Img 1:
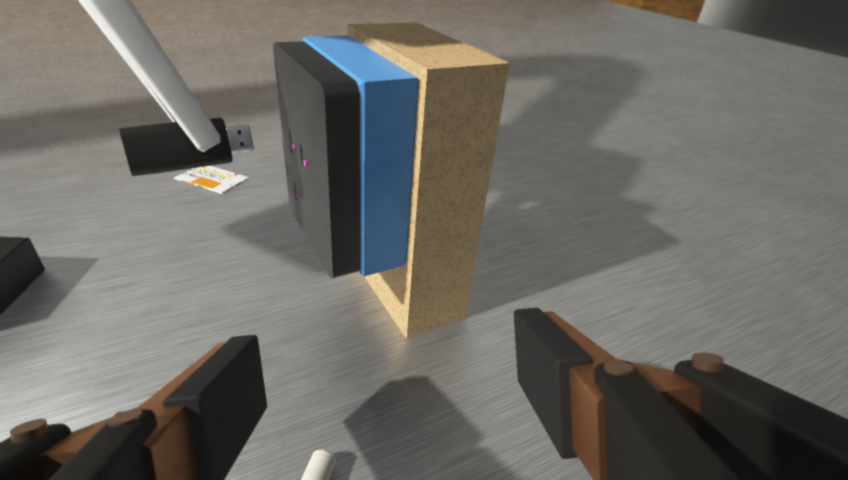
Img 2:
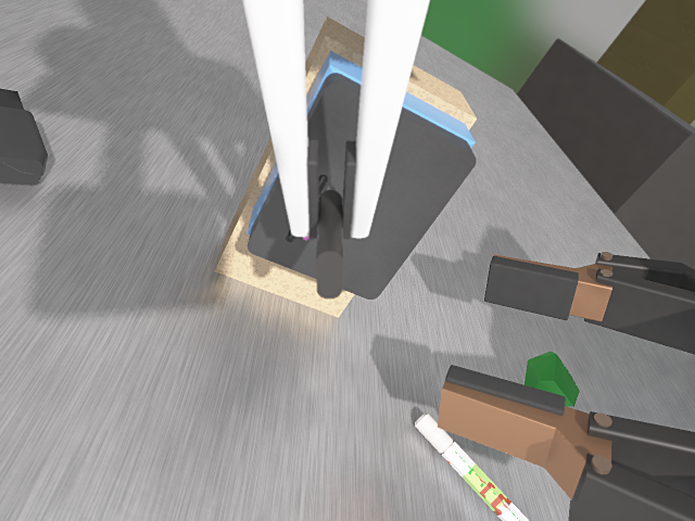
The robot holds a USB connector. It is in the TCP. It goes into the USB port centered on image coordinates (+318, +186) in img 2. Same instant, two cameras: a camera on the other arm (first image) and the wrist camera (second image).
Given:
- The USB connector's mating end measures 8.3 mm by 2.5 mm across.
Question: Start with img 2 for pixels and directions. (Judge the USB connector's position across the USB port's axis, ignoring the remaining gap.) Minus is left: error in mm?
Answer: 3 mm

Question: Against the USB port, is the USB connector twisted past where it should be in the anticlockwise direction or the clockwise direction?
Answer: anticlockwise

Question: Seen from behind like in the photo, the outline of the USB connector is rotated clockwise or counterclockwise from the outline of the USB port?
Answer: counterclockwise

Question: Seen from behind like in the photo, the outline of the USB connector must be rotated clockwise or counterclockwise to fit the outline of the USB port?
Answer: clockwise

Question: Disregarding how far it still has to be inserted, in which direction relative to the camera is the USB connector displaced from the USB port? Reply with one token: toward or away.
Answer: toward

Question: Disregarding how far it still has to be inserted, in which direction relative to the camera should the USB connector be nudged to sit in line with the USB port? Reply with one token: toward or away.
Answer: away

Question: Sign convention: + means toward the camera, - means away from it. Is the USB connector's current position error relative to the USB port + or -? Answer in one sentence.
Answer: The error is +.
